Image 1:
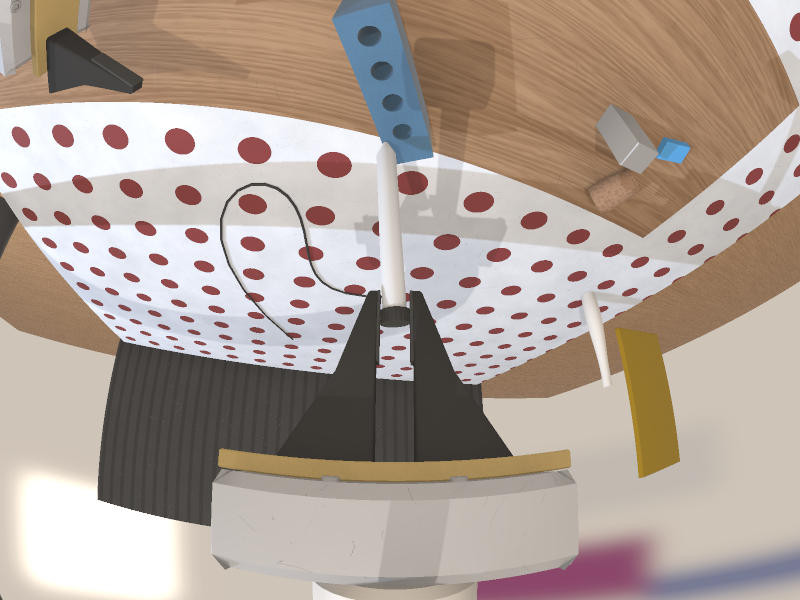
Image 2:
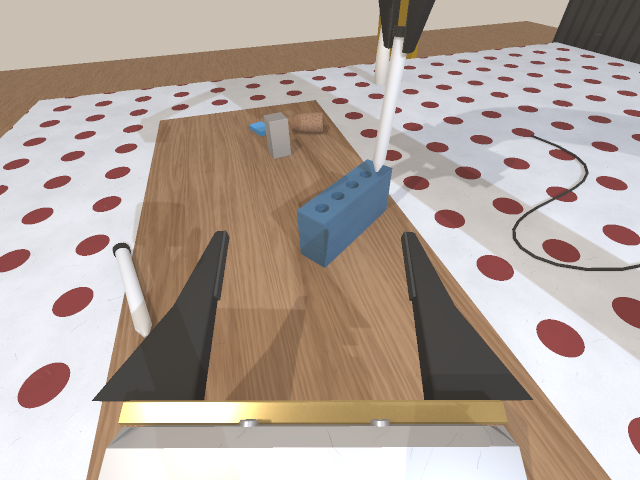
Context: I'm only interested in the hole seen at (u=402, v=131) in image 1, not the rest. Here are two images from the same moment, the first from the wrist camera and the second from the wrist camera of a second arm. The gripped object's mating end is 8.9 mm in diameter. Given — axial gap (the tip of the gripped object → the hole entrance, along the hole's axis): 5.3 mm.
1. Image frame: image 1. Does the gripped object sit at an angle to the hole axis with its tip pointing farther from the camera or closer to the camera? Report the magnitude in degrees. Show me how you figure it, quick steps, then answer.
Tip at (385, 143)
50 mm back along its center line: (390, 233)
If it were straight, that would be at (383, 222)
The difference has a component of 12.4 px farther from the camera
At about 1.6 px/mm, that's 12.4 / 1.6 = 7.8 mm
Its tail end leans asin(7.8 / 50) = 9° that way, so its tip points closer to the camera
=> 9° closer

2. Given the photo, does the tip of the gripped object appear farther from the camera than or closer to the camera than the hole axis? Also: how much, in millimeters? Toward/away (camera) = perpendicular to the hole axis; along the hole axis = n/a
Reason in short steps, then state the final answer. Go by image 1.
Image 1: tip at (385, 143), hole at (402, 131)
Image 2: tip at (376, 171), hole at (365, 174)
Let g be the gap along the axis, d the offset away from image 1's camera, and s the offset to the right in image 1
s ≈ -8.0 mm
In image 1 it looks 5.3 mm out along the axis: 0.58 g + 0.82 d + 0.03 s = 5.3
In image 2 it looks 2.6 mm out along the axis: 0.85 g + 0.36 d + 0.38 s = 2.6
Solving: g = 5.4 mm, d = 2.9 mm
=> 2.9 mm farther
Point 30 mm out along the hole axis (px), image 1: (403, 172)
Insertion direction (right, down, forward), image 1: [-0.01, -0.89, 0.45]
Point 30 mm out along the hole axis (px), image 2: (368, 135)
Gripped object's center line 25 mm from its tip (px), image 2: (383, 136)
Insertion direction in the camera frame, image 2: [0.03, 0.73, 0.69]
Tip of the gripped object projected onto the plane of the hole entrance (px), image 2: (376, 177)
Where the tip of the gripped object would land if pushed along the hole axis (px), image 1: (385, 137)

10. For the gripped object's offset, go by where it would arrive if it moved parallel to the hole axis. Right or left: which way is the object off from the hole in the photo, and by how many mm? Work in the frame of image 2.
Right, 7.8 mm

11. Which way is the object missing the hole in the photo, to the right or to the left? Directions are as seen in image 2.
It's missing it to the right.
